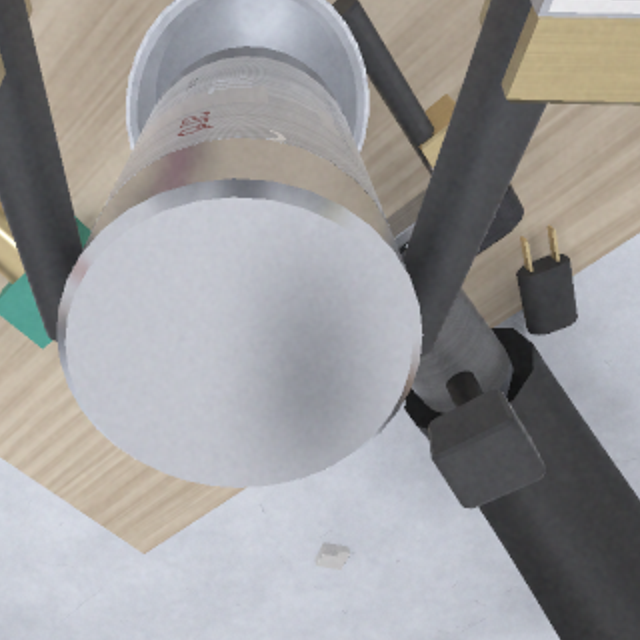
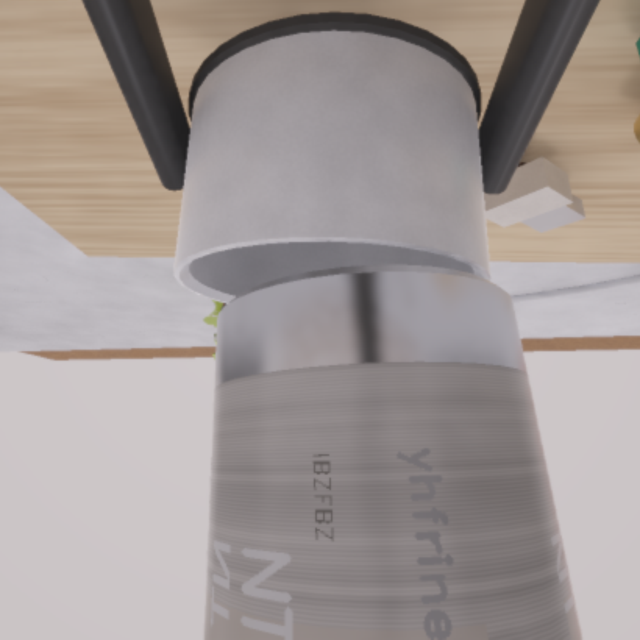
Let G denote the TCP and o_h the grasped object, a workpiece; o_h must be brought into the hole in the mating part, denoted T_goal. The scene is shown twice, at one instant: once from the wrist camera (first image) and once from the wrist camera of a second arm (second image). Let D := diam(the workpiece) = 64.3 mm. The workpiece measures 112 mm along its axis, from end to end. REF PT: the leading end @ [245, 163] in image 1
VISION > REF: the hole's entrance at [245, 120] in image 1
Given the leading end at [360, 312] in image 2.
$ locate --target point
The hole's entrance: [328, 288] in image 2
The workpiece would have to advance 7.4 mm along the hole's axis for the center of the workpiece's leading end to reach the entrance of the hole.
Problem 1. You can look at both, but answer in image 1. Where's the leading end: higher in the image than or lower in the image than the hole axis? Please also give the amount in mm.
11.3 mm lower
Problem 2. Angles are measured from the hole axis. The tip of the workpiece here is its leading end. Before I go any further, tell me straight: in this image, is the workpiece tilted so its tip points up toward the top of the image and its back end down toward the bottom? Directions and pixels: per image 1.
Yes
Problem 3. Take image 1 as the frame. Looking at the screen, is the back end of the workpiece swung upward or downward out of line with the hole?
downward
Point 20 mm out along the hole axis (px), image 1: [244, 130]
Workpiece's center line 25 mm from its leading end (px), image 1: [243, 192]
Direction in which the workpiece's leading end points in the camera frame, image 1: [0.06, -0.65, 0.76]
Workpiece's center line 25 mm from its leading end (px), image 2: [369, 429]
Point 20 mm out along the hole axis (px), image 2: [327, 370]
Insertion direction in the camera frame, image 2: [0.04, -0.95, 0.31]
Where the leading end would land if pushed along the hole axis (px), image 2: [360, 280]
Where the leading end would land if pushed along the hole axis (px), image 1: [245, 159]
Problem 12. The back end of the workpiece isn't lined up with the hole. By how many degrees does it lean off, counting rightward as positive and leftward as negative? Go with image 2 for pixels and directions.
+4°
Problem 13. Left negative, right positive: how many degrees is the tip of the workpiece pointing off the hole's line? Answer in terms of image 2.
-4°
